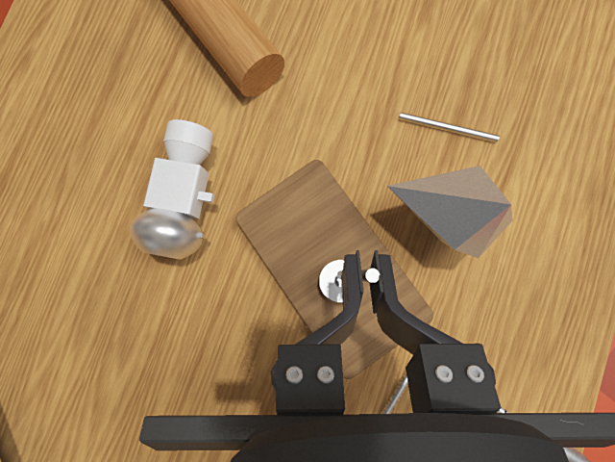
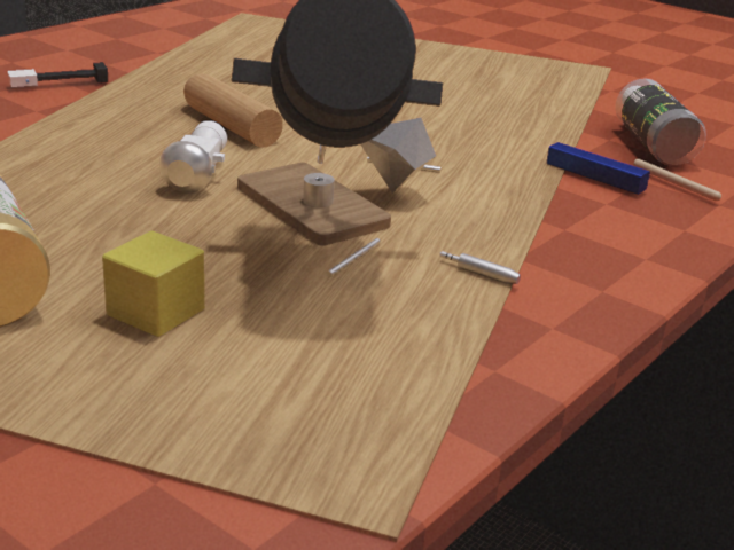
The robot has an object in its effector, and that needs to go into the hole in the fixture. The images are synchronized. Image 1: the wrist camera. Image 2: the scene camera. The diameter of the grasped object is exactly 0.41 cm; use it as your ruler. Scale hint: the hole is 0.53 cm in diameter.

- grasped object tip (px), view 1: [341, 274]
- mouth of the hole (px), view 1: [340, 281]
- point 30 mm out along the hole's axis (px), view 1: [342, 280]
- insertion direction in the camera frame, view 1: [0.06, 0.14, 0.99]
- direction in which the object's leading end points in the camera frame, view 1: [-0.09, 0.10, 0.99]
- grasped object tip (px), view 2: [319, 162]
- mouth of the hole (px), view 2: [319, 179]
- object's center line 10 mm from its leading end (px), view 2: [322, 148]
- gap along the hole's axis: 10.4 mm
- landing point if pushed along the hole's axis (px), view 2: [319, 177]
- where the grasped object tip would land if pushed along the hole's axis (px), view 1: [340, 275]

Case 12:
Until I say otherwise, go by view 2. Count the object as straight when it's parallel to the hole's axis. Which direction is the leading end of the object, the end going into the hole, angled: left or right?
left

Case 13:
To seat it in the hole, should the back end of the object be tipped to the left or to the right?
left

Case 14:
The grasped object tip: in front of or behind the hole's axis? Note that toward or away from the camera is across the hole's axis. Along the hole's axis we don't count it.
behind

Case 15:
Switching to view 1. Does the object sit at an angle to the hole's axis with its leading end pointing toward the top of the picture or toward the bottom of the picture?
up

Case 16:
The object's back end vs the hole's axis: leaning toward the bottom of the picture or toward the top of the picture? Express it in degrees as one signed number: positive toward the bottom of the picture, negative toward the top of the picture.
+2
